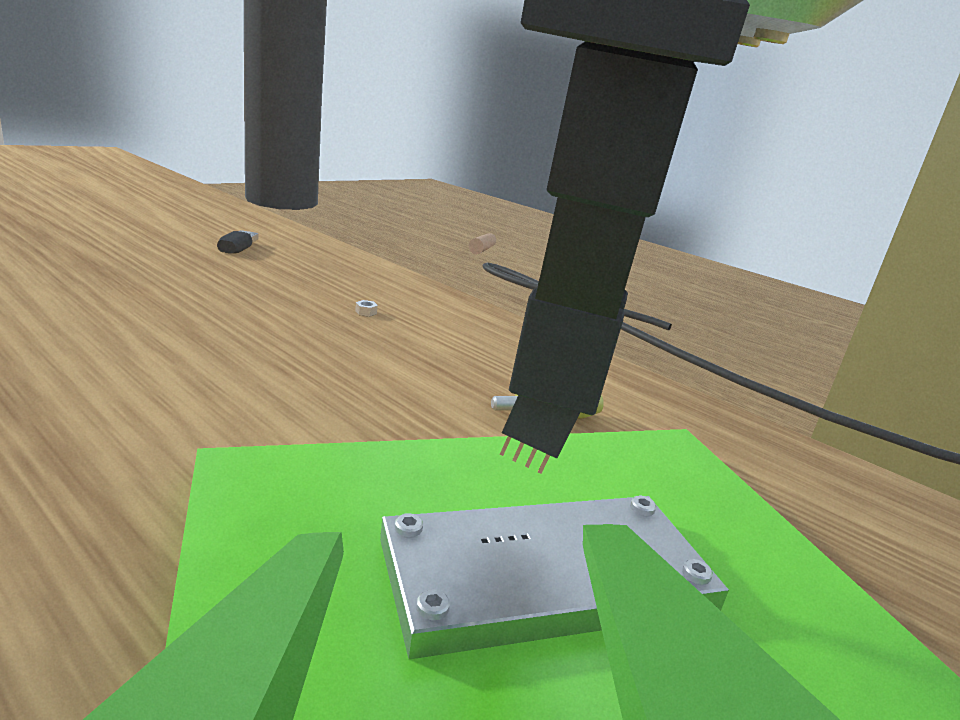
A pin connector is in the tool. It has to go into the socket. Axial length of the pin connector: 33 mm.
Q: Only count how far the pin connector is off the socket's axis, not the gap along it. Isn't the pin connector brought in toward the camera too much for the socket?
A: No

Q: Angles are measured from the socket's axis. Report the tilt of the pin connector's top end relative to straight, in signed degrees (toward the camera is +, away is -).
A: -2.8°

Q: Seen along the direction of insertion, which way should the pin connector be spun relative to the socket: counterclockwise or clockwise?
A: It should be spun counterclockwise.

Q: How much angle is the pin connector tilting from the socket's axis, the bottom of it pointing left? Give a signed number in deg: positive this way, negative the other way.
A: 12.4

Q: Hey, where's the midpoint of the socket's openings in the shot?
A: (505, 538)

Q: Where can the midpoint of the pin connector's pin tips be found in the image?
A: (520, 463)

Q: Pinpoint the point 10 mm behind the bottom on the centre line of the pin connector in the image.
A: (535, 430)

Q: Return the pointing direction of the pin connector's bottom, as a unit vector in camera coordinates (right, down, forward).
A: [-0.35, 0.86, 0.37]

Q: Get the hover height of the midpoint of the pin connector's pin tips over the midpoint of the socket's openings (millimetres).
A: 14.6

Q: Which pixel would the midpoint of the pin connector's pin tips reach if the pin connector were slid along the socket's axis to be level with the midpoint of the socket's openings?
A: (511, 510)
